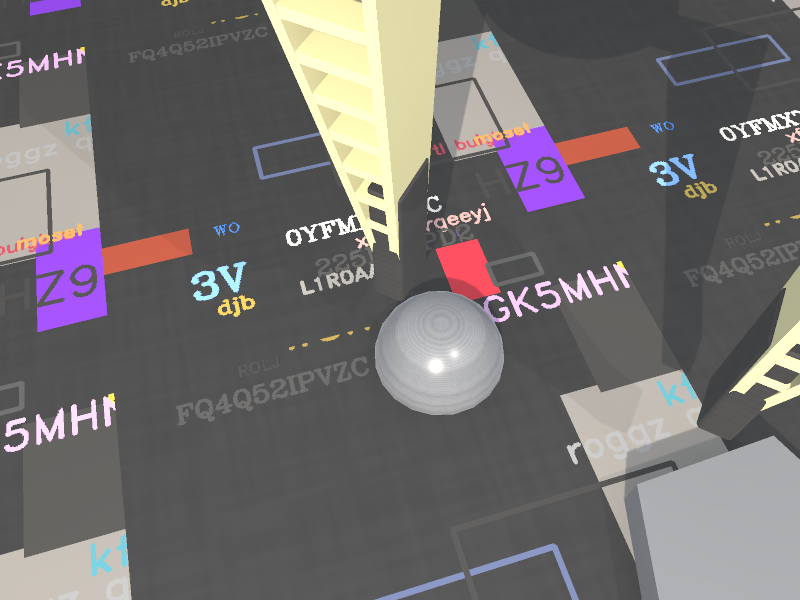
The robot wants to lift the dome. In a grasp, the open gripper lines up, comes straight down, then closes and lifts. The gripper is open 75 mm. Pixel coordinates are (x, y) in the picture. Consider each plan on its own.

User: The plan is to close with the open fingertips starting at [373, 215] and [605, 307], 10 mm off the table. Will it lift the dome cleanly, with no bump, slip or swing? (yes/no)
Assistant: no

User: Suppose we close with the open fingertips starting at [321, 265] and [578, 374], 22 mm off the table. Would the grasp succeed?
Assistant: No

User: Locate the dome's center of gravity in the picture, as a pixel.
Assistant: [439, 343]
